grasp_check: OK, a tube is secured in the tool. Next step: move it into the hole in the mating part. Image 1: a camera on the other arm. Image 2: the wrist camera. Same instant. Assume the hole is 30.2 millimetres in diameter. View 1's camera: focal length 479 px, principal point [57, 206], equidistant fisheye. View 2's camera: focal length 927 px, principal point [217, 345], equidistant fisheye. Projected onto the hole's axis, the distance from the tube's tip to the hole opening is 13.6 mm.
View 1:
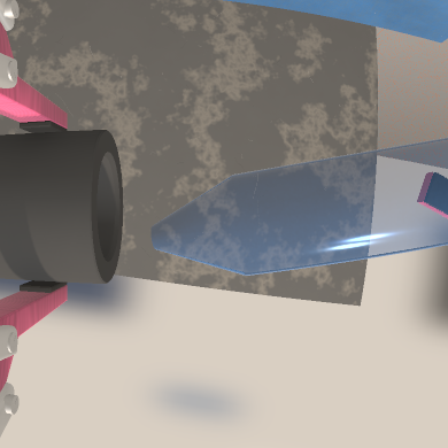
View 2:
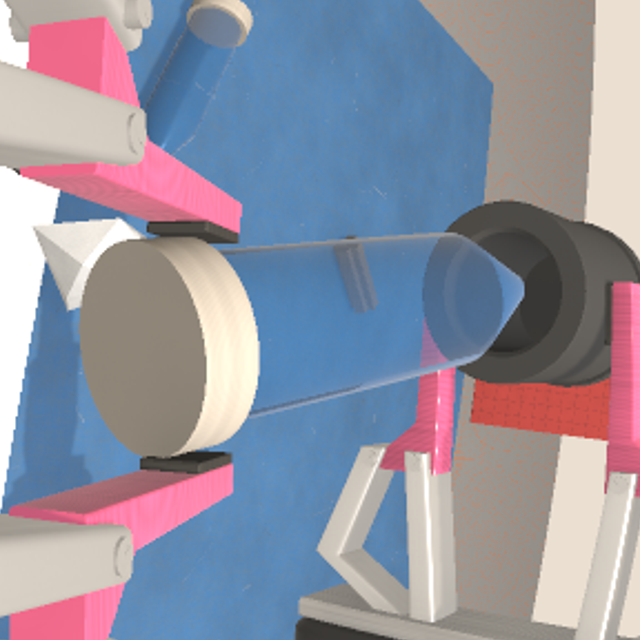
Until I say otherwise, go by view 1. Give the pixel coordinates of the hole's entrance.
[109, 206]

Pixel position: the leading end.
[154, 237]

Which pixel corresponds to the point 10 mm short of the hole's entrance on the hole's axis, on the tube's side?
[142, 206]

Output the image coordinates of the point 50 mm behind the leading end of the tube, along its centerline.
[326, 211]

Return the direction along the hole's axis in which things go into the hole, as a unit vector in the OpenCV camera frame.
[-0.95, 0.00, 0.31]

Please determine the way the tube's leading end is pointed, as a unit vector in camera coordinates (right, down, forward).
[-0.88, 0.15, 0.46]

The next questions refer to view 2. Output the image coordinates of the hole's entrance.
[501, 291]

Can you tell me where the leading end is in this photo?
[511, 288]

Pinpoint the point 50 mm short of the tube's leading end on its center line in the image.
[370, 312]

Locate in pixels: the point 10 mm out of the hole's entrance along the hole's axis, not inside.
[484, 288]

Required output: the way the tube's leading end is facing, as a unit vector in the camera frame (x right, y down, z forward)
[0.77, -0.13, 0.62]

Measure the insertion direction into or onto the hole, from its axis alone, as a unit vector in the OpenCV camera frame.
[0.67, 0.02, 0.74]

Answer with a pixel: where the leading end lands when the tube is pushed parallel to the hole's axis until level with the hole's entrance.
[534, 293]

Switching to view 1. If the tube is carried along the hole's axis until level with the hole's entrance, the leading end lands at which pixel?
[109, 236]

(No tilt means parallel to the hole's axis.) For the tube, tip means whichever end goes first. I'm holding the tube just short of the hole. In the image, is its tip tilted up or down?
Down

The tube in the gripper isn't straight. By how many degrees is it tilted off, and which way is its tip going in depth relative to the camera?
9.6°, tip away from the camera

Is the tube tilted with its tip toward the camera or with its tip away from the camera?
It's tilted 9.6° with its tip away from the camera.

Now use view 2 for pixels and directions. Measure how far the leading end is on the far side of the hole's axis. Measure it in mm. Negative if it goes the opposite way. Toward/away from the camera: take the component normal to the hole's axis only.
-9

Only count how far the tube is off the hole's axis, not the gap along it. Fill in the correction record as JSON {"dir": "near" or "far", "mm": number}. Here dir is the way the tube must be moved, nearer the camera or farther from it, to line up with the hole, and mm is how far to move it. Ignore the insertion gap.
{"dir": "far", "mm": 9}
